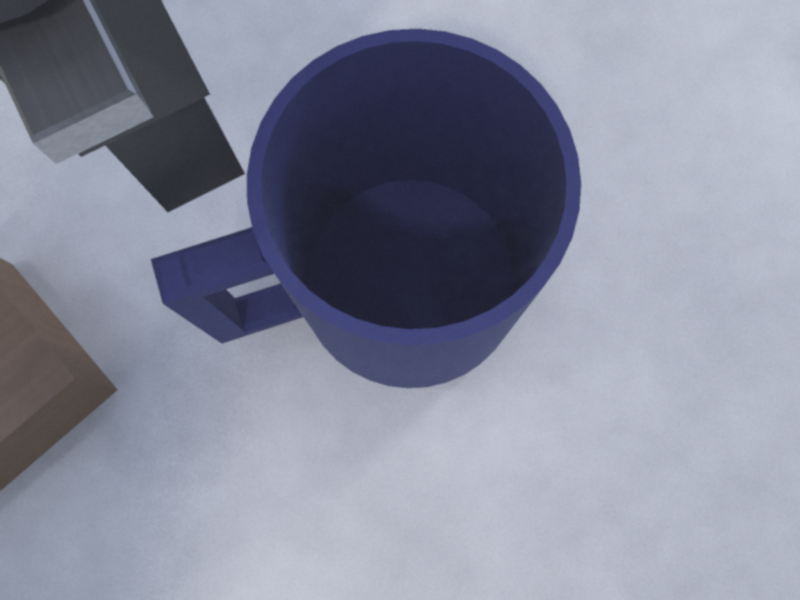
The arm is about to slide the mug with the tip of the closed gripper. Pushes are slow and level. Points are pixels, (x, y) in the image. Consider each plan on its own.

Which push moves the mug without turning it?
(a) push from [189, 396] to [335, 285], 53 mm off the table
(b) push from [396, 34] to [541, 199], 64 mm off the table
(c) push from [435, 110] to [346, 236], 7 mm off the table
(a)

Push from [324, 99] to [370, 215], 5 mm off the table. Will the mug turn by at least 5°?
No
